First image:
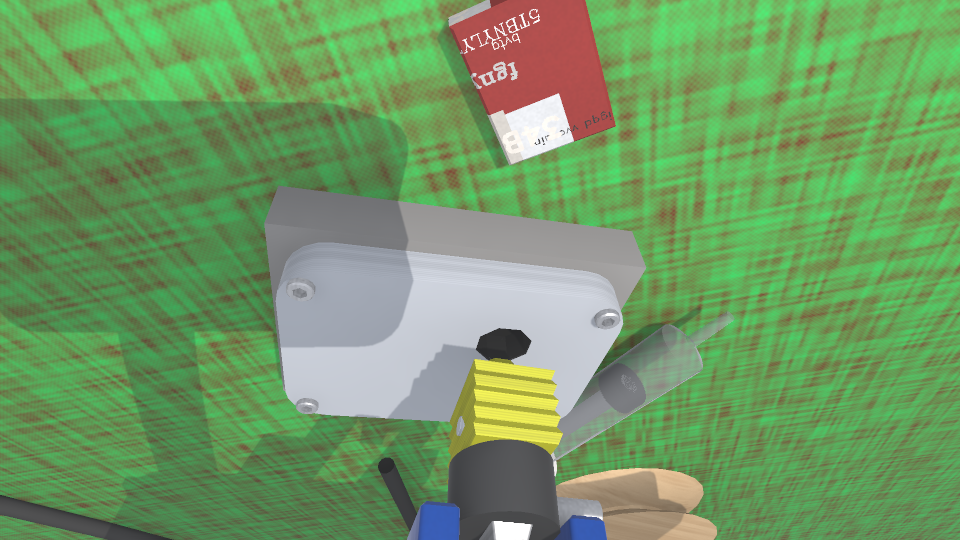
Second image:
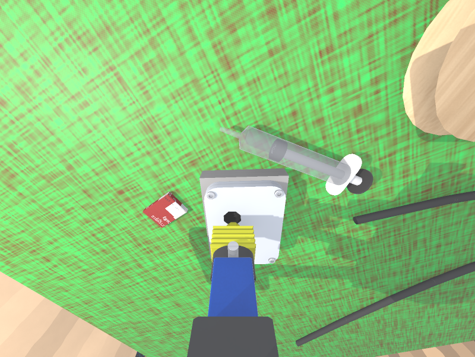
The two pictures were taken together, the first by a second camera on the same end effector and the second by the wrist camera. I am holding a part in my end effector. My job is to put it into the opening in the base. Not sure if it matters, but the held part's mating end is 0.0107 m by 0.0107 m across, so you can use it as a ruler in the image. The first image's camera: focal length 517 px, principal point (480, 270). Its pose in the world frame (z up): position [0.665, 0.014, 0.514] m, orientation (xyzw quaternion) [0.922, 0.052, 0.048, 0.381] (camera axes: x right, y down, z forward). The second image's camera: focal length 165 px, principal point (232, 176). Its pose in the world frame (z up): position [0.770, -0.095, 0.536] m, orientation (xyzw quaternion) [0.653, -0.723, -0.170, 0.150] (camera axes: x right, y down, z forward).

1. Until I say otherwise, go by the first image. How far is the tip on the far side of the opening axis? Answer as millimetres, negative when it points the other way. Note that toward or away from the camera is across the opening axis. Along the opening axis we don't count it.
0.0
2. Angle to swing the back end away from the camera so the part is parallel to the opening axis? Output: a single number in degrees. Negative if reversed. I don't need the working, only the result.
1
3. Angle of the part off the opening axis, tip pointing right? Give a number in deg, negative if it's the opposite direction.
3
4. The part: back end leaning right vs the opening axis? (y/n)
No
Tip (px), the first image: (498, 369)
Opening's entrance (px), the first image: (503, 345)
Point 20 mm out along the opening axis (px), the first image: (511, 420)
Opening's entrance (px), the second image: (232, 218)
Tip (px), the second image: (233, 226)
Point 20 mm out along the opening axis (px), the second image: (232, 239)
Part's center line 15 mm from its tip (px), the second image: (233, 244)
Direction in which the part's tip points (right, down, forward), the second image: [0.00, -0.49, 0.87]
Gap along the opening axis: 6.7 mm
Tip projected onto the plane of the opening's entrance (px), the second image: (233, 220)
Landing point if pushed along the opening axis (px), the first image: (495, 346)
